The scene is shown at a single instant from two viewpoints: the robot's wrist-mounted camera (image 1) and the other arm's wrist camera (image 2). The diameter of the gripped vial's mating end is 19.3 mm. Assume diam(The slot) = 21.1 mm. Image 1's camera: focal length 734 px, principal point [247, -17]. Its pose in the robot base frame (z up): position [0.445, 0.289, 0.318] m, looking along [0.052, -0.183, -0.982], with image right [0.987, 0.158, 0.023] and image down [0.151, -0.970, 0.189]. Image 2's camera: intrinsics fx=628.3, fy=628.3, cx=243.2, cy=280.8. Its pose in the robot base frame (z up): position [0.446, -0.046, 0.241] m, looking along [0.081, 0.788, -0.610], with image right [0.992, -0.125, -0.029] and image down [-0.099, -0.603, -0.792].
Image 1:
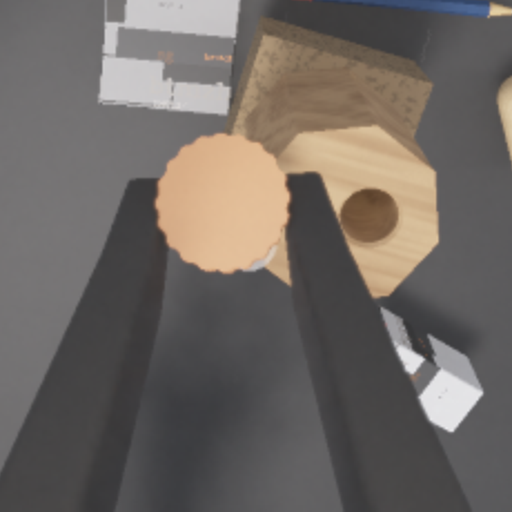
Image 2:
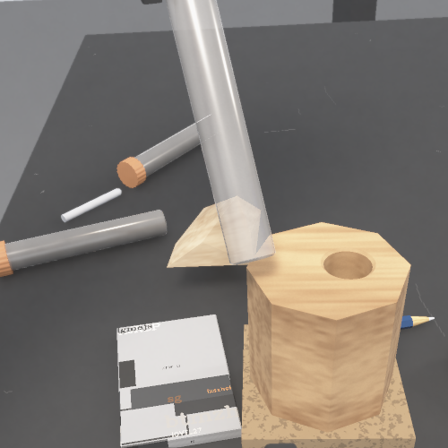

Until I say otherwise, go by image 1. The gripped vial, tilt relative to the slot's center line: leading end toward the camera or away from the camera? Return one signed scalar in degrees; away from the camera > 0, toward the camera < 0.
33
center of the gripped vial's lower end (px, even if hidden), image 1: [249, 239]
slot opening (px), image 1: [370, 217]
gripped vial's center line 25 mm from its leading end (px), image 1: [245, 235]
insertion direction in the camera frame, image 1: [-0.02, -0.19, 0.98]
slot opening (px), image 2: [348, 262]
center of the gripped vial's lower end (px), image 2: [253, 259]
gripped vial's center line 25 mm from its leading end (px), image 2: [238, 199]
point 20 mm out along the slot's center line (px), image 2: [351, 223]
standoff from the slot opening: 12.2 mm
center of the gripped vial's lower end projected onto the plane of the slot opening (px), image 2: [253, 283]
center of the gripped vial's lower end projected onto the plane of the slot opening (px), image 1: [248, 221]
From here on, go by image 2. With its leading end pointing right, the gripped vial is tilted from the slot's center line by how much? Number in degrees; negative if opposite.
15
